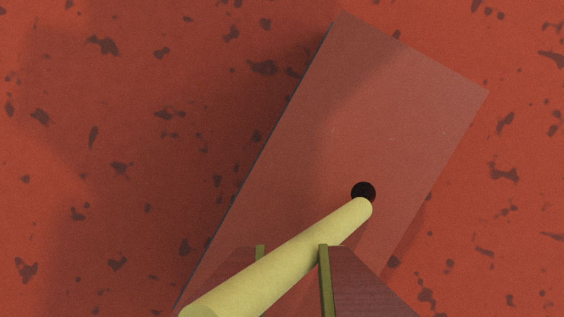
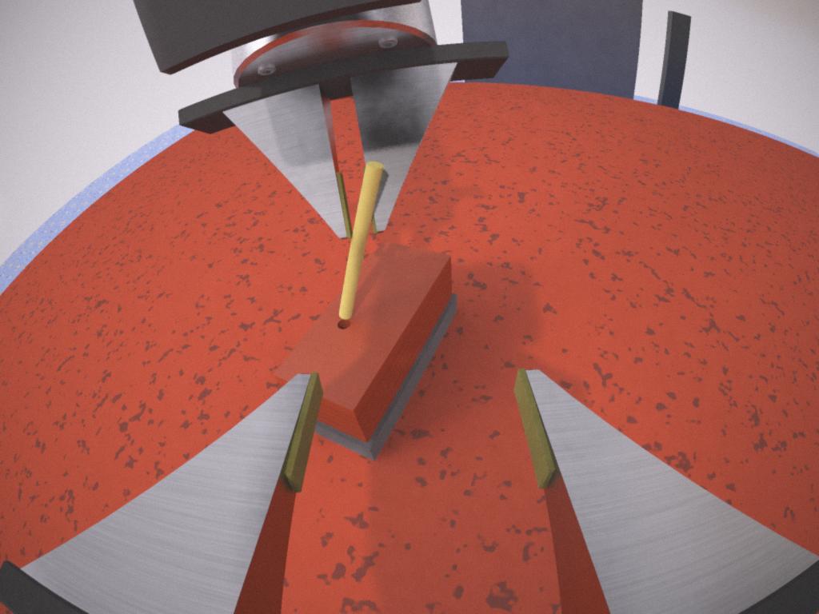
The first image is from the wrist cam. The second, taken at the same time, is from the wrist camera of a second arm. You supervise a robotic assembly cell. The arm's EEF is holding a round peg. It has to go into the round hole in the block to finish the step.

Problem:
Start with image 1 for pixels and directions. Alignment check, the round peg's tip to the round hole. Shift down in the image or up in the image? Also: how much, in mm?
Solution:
3 mm up
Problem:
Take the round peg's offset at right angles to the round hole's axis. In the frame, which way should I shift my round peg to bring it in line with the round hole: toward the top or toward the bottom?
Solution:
top
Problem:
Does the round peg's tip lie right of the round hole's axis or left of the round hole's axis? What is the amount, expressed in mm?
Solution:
1 mm left
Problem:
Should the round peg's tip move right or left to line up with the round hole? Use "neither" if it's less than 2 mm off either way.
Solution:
neither
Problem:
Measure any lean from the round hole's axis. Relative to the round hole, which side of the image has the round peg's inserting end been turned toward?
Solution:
Right
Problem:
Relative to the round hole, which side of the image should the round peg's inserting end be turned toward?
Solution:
Left
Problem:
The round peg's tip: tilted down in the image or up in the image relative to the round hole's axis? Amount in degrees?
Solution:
1 degree up
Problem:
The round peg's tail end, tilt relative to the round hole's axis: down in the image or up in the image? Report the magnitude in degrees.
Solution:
1 degree down
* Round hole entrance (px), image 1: (363, 194)
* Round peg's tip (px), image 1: (360, 209)
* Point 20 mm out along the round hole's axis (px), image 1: (377, 211)
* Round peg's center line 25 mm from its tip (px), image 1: (322, 237)
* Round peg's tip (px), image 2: (345, 314)
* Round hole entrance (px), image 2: (344, 324)
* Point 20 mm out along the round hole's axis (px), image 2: (331, 283)
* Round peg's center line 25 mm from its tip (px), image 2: (355, 261)
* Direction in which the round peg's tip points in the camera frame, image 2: [-0.24, 0.71, 0.66]
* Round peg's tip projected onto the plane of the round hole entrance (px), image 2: (346, 318)
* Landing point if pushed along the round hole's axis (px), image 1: (359, 207)
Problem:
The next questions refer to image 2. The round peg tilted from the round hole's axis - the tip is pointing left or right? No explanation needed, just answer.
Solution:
Left
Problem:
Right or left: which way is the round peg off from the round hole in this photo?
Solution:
It's off to the right.
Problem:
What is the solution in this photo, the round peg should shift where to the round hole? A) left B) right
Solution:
A
